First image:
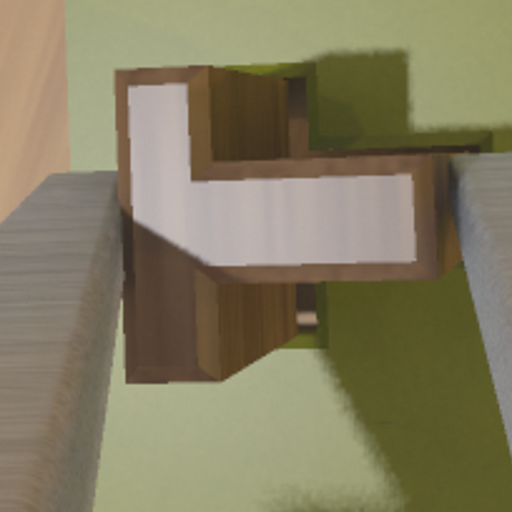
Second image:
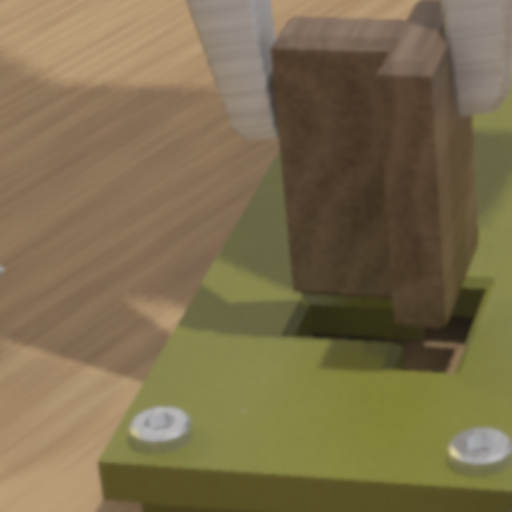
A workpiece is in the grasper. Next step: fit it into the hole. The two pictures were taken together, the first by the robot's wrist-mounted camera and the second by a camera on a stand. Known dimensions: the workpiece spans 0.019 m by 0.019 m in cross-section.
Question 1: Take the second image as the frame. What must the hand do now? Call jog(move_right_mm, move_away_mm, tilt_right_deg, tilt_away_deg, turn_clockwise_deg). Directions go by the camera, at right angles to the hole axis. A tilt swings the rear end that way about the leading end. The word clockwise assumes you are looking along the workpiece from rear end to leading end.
jog(0.0, 0.0, 0, 0, 0)
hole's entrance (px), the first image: x=349, y=203
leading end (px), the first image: x=342, y=205
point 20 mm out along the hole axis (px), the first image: x=312, y=212
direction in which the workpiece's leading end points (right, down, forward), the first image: [0.25, 0.07, 0.97]
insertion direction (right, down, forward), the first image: [0.25, 0.07, 0.97]
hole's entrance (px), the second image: x=384, y=319
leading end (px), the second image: x=382, y=287
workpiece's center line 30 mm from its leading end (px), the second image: x=364, y=46
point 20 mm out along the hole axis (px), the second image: x=372, y=163
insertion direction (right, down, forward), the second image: [0.07, 0.87, 0.49]
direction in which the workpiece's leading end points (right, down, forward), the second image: [0.07, 0.87, 0.49]
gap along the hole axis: 4.2 mm
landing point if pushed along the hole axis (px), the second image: x=384, y=319
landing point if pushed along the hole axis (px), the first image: x=349, y=203
